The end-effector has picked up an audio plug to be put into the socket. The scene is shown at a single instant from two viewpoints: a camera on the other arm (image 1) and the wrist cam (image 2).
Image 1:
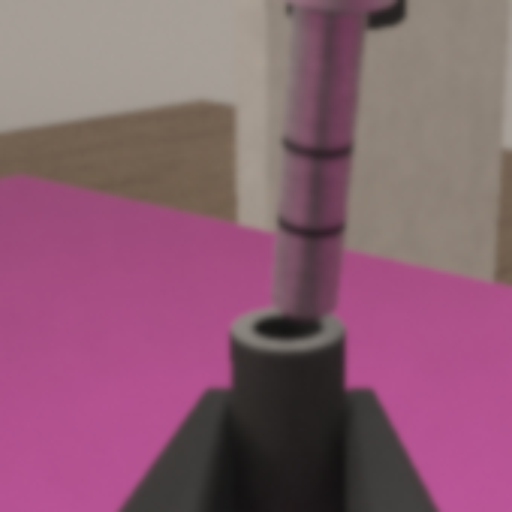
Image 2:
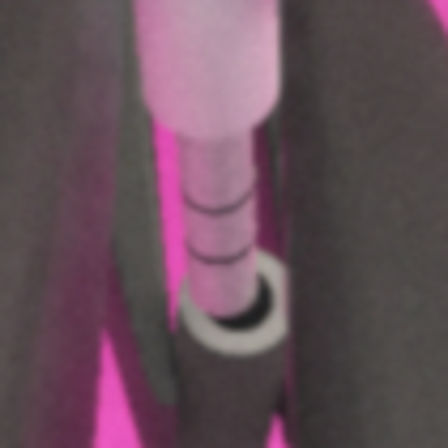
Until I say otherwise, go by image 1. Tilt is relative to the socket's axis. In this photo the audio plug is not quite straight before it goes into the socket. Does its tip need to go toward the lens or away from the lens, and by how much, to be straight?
Toward the lens, 7°

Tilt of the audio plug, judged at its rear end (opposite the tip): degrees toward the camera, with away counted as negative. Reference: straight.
7°

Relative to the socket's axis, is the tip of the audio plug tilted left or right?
left
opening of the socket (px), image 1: (287, 327)
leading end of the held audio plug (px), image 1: (303, 309)
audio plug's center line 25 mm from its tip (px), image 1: (326, 50)
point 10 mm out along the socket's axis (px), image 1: (286, 226)
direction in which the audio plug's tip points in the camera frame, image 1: [-0.09, 0.82, 0.56]
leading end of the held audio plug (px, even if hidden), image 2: (222, 291)
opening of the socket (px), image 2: (238, 299)
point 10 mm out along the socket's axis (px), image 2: (245, 248)
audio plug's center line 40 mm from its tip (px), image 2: (205, 3)
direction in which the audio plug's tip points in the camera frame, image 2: [0.03, 0.70, 0.72]
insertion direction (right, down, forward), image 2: [-0.06, 0.61, 0.79]
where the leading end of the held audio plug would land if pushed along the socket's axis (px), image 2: (221, 300)
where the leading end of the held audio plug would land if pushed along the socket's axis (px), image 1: (303, 327)

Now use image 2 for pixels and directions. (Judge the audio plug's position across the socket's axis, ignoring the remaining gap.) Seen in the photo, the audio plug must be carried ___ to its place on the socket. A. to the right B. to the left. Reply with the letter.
A

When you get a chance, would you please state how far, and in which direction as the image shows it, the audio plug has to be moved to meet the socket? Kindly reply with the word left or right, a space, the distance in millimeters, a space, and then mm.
right 1.5 mm
